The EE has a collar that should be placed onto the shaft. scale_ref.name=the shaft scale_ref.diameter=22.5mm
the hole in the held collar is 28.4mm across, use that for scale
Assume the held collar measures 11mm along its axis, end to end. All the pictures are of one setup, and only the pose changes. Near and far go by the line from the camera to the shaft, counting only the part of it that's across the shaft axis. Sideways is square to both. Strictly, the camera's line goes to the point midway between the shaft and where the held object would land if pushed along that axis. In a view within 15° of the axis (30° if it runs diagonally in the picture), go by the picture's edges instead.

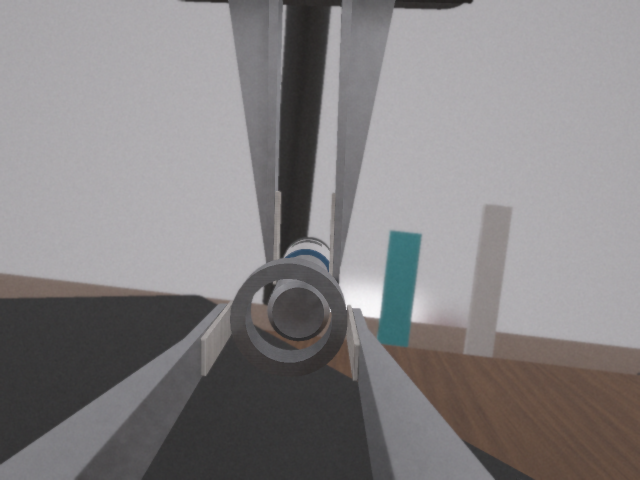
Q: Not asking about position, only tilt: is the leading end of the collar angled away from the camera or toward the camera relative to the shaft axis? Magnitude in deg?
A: 0.0 degrees
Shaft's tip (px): (298, 312)
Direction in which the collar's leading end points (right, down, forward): [0.01, -0.14, 0.99]

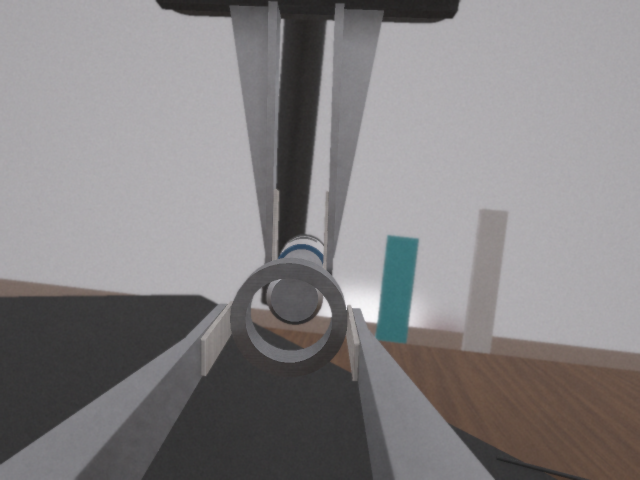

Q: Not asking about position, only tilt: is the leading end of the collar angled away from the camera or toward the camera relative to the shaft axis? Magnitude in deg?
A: 0.0 degrees
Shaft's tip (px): (294, 298)
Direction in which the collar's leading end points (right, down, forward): [0.00, -0.13, 0.99]

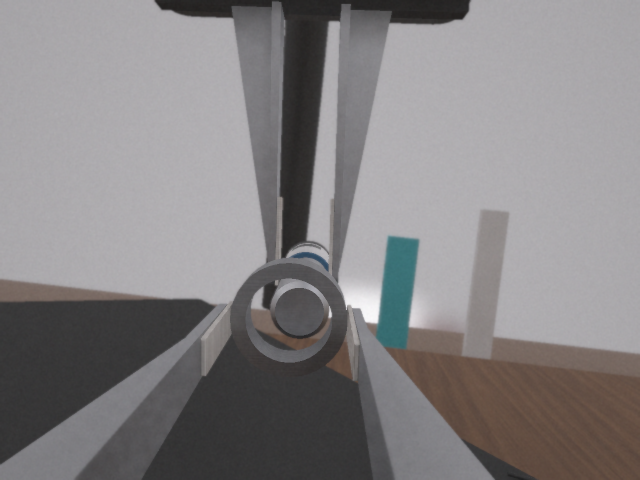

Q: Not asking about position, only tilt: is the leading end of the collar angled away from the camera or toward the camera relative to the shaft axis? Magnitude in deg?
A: 0.0 degrees
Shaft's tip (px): (299, 311)
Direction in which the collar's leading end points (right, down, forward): [0.00, -0.13, 0.99]

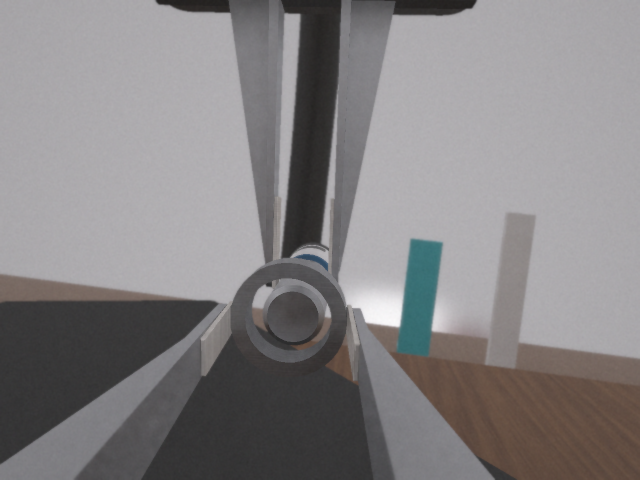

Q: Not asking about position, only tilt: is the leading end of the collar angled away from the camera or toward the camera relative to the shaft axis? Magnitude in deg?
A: 0.0 degrees
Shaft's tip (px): (292, 316)
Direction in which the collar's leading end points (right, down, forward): [0.06, -0.13, 0.99]

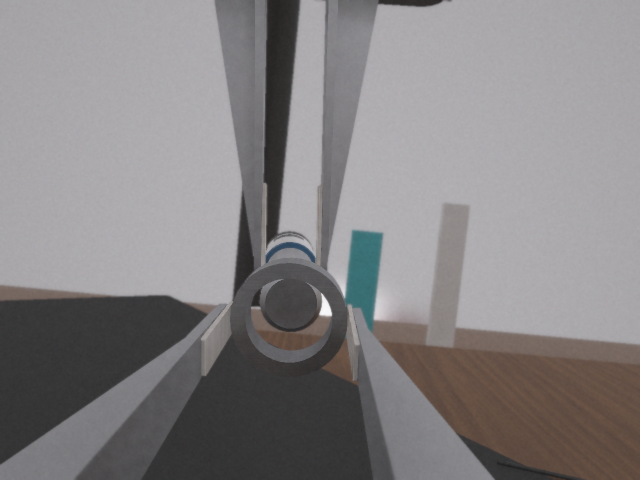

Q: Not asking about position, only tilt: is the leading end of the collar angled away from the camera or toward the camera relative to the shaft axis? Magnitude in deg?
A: Away, 0.8 degrees
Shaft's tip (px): (291, 303)
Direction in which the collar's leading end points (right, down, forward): [0.00, -0.13, 0.99]

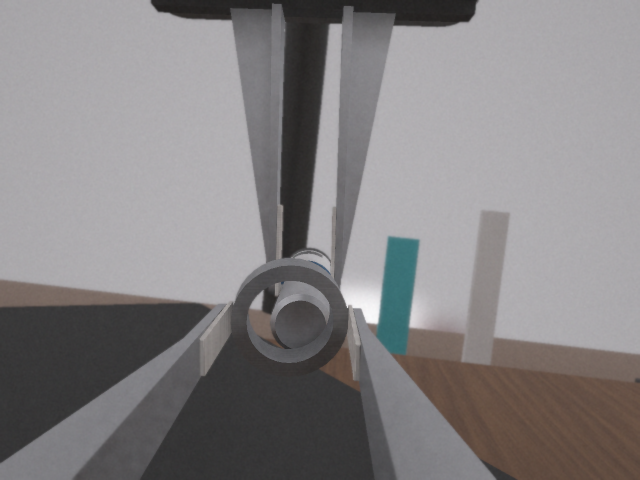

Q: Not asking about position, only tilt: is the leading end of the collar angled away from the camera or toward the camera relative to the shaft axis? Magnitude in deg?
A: Toward, 2.6 degrees
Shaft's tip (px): (300, 325)
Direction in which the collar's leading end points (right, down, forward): [-0.10, -0.20, 0.97]
